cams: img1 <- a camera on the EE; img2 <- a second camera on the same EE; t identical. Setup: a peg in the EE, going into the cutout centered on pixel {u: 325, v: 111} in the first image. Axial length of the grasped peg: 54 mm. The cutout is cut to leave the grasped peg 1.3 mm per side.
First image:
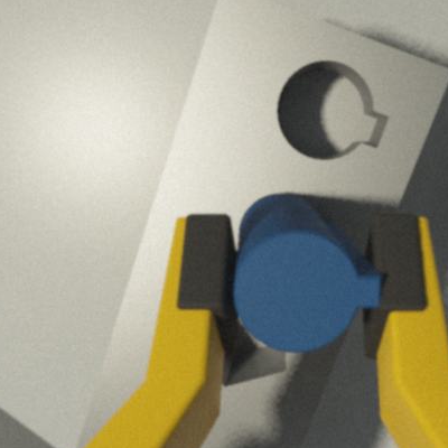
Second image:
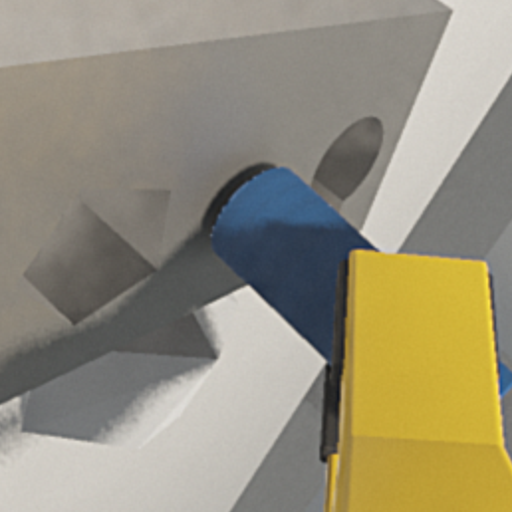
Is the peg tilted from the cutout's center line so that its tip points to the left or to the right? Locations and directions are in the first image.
left

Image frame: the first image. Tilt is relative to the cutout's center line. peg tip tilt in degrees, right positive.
-5
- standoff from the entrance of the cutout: 2.7 mm

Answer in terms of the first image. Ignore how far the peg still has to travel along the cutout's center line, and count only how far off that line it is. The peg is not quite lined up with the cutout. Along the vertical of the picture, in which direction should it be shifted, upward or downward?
Upward

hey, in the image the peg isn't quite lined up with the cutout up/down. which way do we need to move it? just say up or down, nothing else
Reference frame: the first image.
up

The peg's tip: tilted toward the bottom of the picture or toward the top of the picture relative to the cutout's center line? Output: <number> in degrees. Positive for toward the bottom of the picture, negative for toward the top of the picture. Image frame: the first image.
-1
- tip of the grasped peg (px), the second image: (253, 211)
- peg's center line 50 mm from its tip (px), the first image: (296, 287)
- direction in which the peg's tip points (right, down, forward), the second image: [-0.71, -0.68, 0.17]
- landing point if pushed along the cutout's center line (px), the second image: (242, 203)
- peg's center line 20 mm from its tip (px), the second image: (332, 286)
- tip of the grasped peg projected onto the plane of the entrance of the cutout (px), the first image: (280, 232)

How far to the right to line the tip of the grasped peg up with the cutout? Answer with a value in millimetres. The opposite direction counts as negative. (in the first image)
10.4

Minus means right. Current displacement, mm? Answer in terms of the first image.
10.4 mm
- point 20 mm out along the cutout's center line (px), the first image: (328, 107)
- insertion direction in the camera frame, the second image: [-0.74, -0.63, 0.24]
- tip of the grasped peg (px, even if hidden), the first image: (280, 234)
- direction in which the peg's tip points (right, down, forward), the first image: [-0.05, -0.23, 0.97]
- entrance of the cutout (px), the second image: (347, 165)

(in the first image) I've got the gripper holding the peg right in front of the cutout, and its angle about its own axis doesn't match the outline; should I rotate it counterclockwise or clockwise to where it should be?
Rotate it 20° clockwise.

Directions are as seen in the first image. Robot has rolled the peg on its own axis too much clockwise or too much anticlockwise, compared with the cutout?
anticlockwise

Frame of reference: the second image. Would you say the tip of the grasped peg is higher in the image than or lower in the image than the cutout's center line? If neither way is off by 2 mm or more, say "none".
lower

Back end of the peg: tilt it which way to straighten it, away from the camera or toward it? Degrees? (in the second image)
Toward the camera, 4°

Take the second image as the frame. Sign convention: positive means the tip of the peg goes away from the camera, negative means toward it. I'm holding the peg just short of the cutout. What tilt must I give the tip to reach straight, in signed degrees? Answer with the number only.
4
